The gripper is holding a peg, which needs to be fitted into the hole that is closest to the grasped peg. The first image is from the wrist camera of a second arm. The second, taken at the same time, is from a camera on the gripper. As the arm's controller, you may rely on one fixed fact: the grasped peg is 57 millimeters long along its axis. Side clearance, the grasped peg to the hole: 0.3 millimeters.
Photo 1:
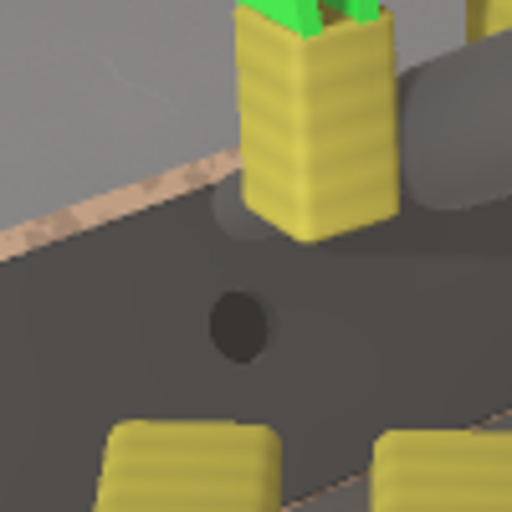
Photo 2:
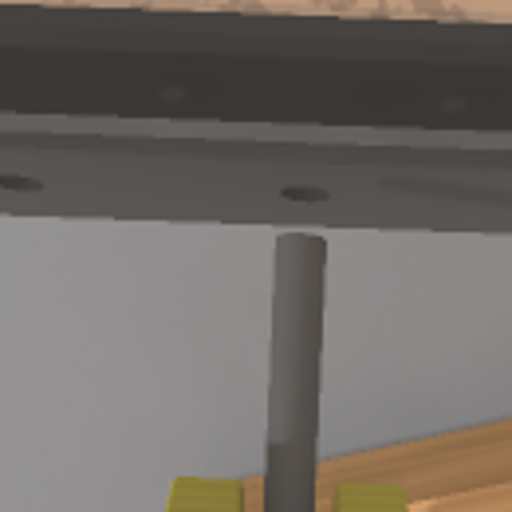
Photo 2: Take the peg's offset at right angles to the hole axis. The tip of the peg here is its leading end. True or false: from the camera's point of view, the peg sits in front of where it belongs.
True

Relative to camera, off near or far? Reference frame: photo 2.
Near
